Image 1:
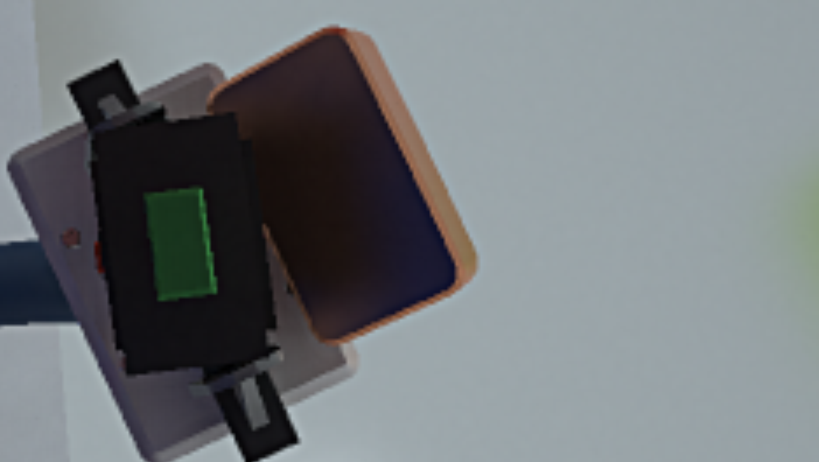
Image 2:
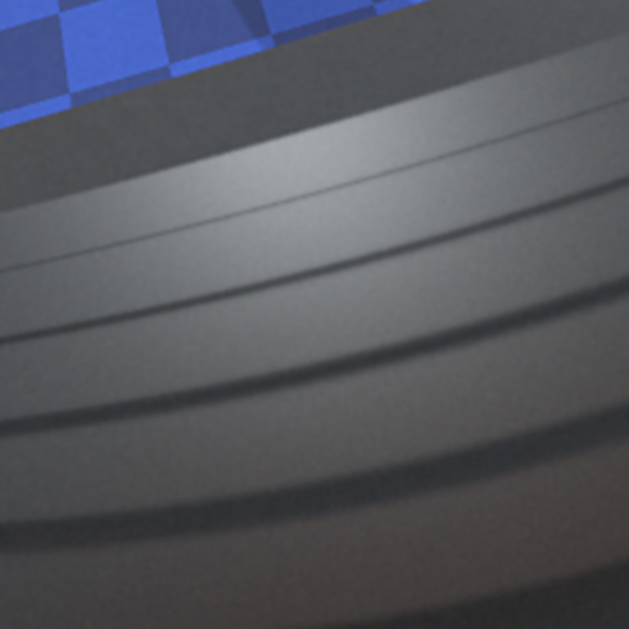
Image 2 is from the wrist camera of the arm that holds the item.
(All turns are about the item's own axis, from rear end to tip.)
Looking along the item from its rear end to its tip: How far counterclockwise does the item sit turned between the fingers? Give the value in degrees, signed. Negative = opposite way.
17.5
